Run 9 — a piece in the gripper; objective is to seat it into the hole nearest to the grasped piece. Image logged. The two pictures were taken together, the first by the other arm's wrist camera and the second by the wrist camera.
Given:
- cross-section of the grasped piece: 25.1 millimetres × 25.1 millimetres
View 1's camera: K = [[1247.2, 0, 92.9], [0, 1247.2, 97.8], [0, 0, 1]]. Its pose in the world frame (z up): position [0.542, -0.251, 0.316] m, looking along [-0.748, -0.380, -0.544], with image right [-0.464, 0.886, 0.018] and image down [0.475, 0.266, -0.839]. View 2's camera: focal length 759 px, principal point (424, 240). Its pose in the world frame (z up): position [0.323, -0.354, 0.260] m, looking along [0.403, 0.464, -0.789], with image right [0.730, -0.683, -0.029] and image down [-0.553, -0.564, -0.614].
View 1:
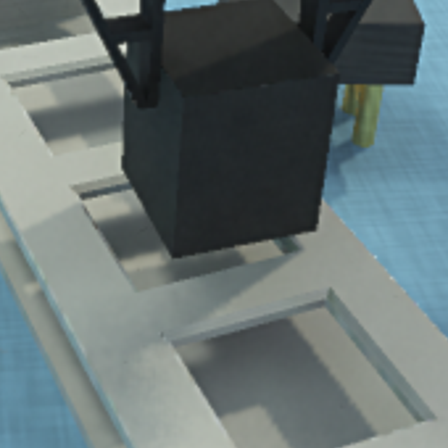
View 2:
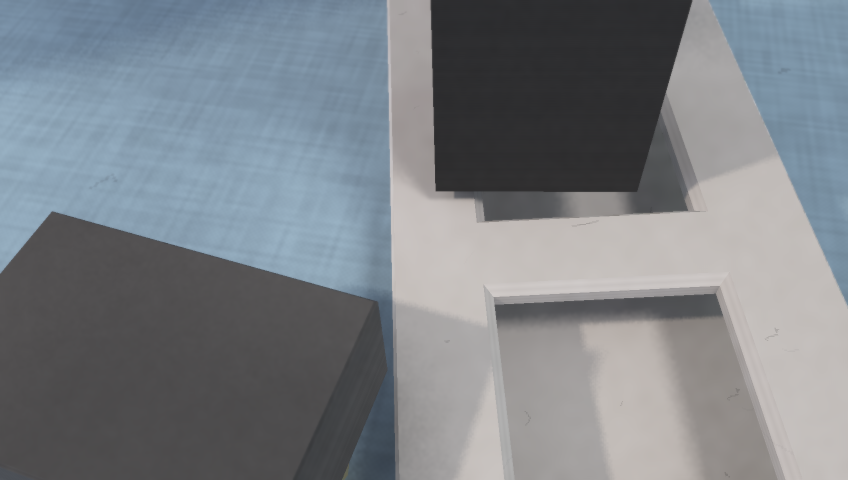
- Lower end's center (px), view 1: (216, 199)
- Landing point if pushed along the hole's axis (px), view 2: (528, 135)

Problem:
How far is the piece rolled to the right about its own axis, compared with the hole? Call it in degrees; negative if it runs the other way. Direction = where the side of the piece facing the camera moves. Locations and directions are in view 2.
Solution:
-4
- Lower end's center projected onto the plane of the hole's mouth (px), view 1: (215, 210)
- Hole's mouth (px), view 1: (180, 217)
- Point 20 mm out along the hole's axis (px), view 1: (187, 118)
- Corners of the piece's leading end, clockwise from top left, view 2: (438, 63), (612, 62), (636, 192), (435, 192)
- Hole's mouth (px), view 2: (573, 135)
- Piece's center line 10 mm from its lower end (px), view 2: (536, 63)
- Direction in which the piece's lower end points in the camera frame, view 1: [-0.02, 0.84, 0.54]
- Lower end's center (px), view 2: (530, 122)

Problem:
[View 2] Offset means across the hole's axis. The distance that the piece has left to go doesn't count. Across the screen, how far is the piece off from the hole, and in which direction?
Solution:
6.1 mm to the left

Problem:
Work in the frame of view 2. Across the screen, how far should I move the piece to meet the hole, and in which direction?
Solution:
6.1 mm to the right
